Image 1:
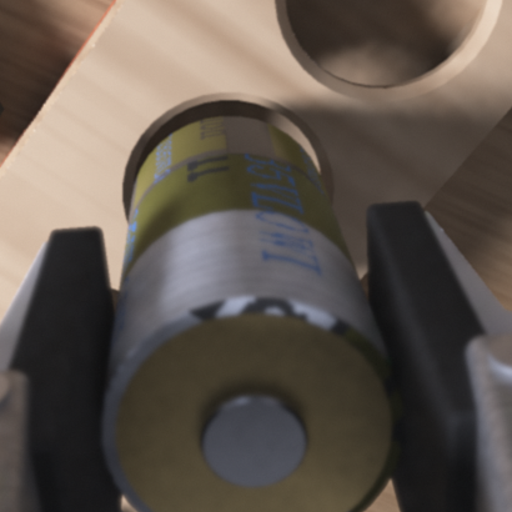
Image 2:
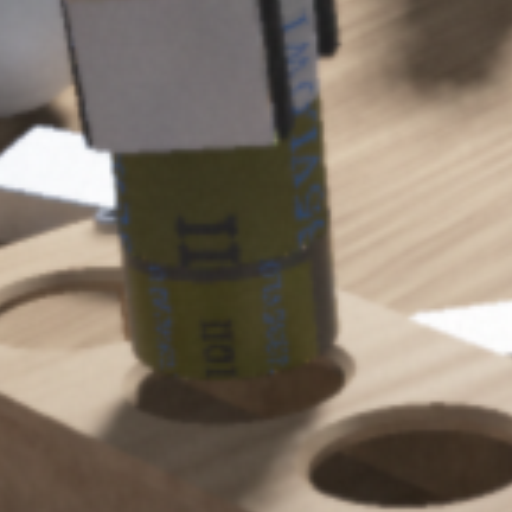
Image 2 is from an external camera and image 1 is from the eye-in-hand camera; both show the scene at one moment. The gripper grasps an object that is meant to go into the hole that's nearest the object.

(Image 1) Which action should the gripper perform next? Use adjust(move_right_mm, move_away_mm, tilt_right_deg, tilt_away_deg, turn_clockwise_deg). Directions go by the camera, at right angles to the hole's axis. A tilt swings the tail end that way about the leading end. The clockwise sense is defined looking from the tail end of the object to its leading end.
adjust(0.1, 0.0, 0, 0, 0)

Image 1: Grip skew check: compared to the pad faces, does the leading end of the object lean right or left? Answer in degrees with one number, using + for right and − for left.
-1
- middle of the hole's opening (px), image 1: [227, 194]
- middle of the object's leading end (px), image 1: [228, 207]
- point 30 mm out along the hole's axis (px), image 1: [238, 296]
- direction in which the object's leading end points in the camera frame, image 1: [0.00, -0.35, 0.94]
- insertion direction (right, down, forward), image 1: [0.00, -0.35, 0.94]
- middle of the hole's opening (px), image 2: [238, 375]
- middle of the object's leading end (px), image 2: [235, 340]
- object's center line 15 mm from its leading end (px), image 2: [224, 226]
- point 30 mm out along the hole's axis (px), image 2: [216, 146]
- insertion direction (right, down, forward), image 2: [0.06, 0.89, 0.46]
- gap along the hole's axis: 4.8 mm
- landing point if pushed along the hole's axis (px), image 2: [239, 375]
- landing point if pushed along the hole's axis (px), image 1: [227, 194]

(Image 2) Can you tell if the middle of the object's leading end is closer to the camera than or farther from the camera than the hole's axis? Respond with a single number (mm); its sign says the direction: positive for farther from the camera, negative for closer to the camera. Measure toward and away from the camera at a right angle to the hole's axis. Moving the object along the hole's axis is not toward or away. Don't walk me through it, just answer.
0.1
